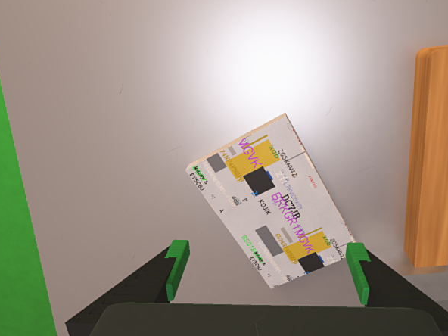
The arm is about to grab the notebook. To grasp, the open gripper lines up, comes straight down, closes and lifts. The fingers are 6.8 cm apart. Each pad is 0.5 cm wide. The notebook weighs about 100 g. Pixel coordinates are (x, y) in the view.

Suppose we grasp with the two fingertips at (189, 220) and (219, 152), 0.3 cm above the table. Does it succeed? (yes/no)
no
